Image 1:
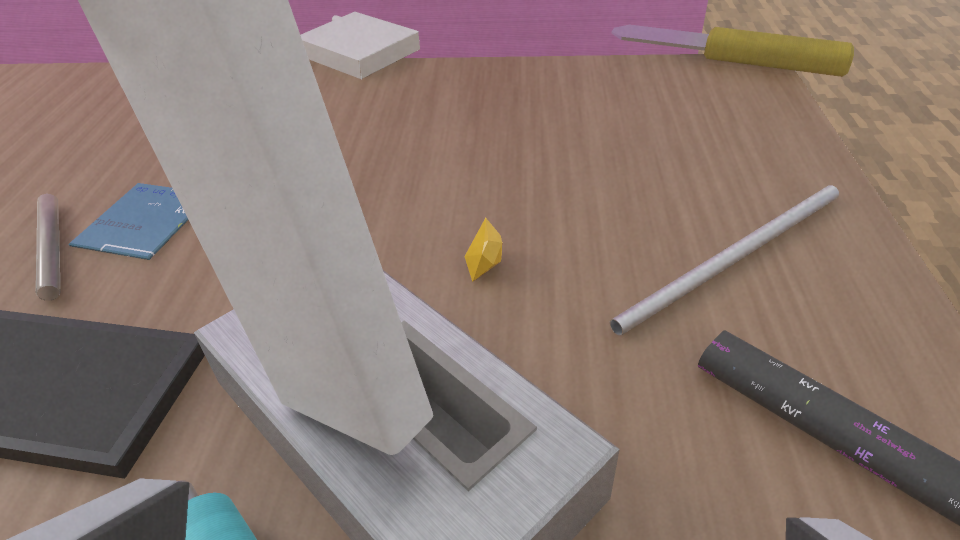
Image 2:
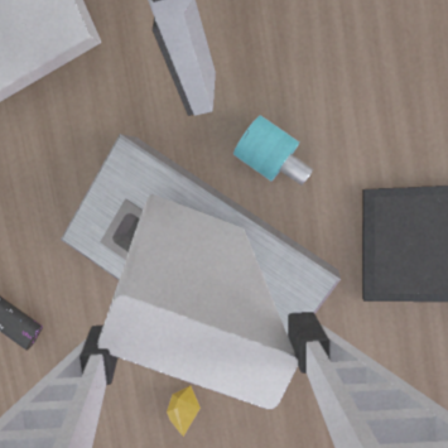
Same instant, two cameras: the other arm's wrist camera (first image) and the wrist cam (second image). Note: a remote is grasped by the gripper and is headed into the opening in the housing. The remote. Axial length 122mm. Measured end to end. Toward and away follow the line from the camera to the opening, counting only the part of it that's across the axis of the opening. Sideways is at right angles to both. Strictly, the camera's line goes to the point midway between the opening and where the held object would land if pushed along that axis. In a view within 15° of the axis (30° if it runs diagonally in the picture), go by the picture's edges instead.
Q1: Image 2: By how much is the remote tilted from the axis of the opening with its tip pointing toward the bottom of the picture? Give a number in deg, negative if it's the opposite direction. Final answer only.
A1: -13
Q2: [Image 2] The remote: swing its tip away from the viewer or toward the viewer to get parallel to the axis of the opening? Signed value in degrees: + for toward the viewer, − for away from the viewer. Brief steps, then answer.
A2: Tip at x=192, y=227
50 mm back along its center line: x=193, y=261
If it were straight, that would be at x=162, y=240
The difference has a component of 17.9 px toward the viewer
At about 2.71 px/mm, that's 17.9 / 2.71 = 6.6 mm
Its back end leans asin(6.6 / 50) = 8° that way, so its tip points away from the viewer
Answer: 8
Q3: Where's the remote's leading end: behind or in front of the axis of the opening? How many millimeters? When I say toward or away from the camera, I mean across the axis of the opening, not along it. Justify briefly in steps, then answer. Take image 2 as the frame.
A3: Image 2: tip at x=192, y=227, opening at x=159, y=253
Image 1: tip at x=353, y=407, opening at x=432, y=394
Let g be the gap along the axis, d the offset away from image 2's camera, and s the offset downward in image 2
s ≈ -4.3 mm
In image 2 it looks -17.9 mm out along the axis: 0.3 g + 0.95 d + 0.03 s = -17.9
In image 1 it looks -0.1 mm out along the axis: 0.61 g + 0.04 d + 0.79 s = -0.1
Solving: g = 6.8 mm, d = -20.8 mm
Answer: In front, 20.8 mm
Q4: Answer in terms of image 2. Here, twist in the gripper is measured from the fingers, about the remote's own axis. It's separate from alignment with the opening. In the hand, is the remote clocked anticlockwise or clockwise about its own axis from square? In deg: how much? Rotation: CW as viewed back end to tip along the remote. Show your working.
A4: Across its tip, its midline runs from x=143, y=209 to x=239, y=244
Square in the fingers, that would run from x=140, y=230 to x=243, y=223
So it's rolled about 25° clockwise
Answer: Clockwise, 25 deg
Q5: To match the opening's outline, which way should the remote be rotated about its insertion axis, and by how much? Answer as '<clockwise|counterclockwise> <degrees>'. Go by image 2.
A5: clockwise 11
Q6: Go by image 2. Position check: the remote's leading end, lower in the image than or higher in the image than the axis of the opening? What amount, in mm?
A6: Higher, 4.3 mm
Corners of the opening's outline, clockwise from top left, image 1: x=357, y=364, x=402, y=333, x=515, y=426, x=468, y=467
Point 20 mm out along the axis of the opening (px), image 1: x=425, y=346
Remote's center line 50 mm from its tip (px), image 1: x=280, y=240
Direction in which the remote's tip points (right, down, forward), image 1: [0.22, 0.84, 0.50]
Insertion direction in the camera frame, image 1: [0.04, 0.74, 0.67]
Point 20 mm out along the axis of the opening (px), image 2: x=147, y=259
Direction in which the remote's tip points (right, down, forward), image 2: [0.03, -0.31, 0.95]
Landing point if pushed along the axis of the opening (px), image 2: x=195, y=225
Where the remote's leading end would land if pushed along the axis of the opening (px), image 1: x=357, y=423
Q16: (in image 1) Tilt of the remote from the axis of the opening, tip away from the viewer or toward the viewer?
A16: Toward
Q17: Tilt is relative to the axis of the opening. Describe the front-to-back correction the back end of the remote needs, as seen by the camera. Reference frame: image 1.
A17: Leaning toward the camera
